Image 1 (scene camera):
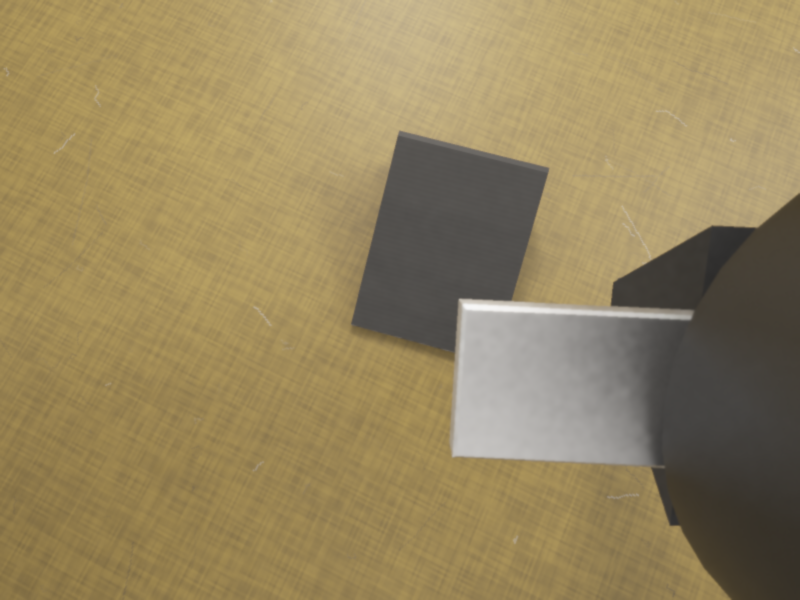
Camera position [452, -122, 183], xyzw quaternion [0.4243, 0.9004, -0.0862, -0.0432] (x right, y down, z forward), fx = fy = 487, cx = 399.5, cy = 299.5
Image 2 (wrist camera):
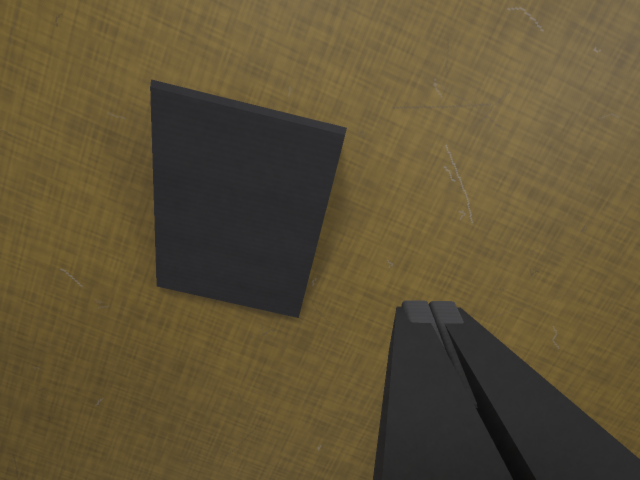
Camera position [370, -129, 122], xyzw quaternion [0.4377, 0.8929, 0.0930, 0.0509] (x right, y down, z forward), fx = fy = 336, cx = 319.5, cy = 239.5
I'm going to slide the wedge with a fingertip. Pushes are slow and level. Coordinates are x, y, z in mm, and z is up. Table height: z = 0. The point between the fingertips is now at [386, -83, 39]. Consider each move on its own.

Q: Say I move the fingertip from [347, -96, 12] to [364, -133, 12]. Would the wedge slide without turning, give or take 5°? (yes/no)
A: no

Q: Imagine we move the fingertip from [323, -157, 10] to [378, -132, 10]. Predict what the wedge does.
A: It slides, and turns clockwise by about 30° (seen from above).

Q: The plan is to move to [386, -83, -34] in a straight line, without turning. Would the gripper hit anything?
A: Yes.

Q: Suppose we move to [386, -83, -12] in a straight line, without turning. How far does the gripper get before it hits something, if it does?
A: About 36 mm

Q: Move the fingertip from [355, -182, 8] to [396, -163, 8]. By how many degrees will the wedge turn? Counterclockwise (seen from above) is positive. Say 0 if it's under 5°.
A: 28

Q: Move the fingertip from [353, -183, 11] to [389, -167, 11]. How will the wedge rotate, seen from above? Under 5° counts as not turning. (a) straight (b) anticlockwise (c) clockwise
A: b
